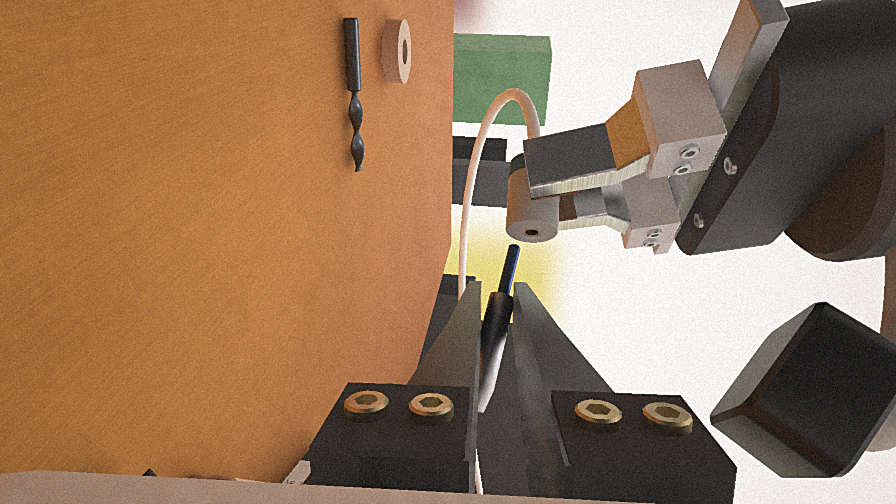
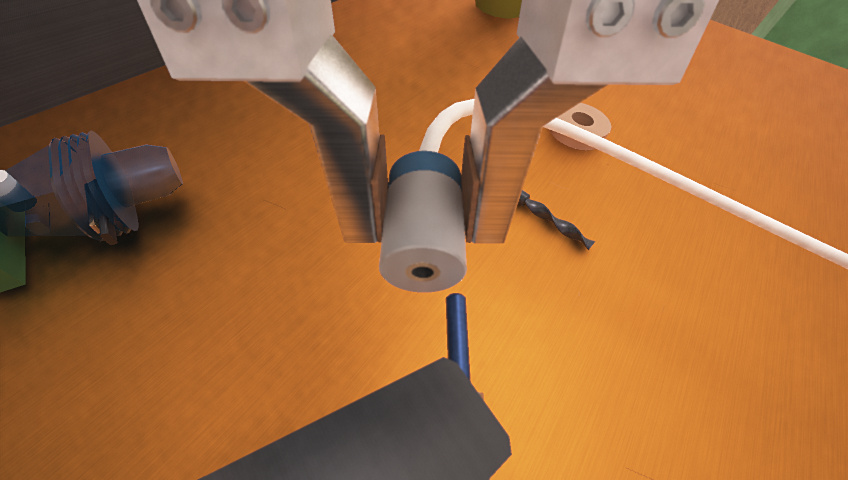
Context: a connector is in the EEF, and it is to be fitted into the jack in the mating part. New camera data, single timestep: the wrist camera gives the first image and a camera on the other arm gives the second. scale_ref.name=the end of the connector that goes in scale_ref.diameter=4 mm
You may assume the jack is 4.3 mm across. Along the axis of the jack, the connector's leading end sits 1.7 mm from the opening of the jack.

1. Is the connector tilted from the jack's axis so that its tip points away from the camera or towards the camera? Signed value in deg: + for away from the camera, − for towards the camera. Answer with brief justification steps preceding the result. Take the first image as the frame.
If it were straight, the connector would be seen about 65° from end-on
It's seen about 68° from end-on
Its back end leans 68 - 65 = 3° away from the camera, so its tip points towards the camera
Final answer: -3
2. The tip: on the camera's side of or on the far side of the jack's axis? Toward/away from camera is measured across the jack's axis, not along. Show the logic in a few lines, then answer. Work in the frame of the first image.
The first image: tip at (515, 245), jack at (531, 232)
The second image: tip at (455, 295), jack at (422, 272)
Let g be the gap along the axis, d the offset away from the first image's camera, and s the offset to the right in the first image
s ≈ -5.1 mm
In the first image it looks 4.6 mm out along the axis: 0.9 g + 0.44 d + 0.01 s = 4.6
In the second image it looks 6.6 mm across the axis (right is positive): 1.0 d + 0.07 s = 6.6
Solving: g = 1.8 mm, d = 7.0 mm
Final answer: Far side
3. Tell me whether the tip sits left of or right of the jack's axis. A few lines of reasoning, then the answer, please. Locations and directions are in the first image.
Tip at (515, 245), jack at (531, 232)
Gap along the axis ≈ 1.7 mm
Pushed straight in, it lands at (515, 240)
Its miss has a component of 15.9 px left
Scale that way ≈ 3.12 px/mm
Offset = 15.9 / 3.12 = 5.1 mm
Final answer: Left
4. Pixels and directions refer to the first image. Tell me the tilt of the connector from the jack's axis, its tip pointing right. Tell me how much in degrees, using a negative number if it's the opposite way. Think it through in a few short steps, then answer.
Tip at (515, 245)
30 mm back along its center line: (493, 332)
If it were straight, that would be at (509, 334)
The difference has a component of 16.5 px left
At about 3.27 px/mm, that's 16.5 / 3.27 = 5.0 mm
Its back end leans asin(5.0 / 30) = 10° that way, so its tip points right
Final answer: 10
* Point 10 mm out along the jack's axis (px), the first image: (530, 261)
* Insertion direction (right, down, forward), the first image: [0.10, -0.91, 0.40]
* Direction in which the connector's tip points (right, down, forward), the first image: [0.26, -0.90, 0.33]
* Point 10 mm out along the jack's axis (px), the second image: (421, 321)
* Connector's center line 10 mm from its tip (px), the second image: (457, 346)
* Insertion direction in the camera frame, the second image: [0.02, -0.80, 0.60]
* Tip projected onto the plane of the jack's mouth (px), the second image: (455, 287)
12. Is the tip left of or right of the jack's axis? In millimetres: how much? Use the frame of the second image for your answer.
Right, 6.3 mm
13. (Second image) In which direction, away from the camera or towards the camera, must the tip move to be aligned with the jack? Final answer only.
Towards
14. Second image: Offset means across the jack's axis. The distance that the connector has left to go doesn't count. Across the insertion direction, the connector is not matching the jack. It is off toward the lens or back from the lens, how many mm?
Back from the lens, 5.9 mm.
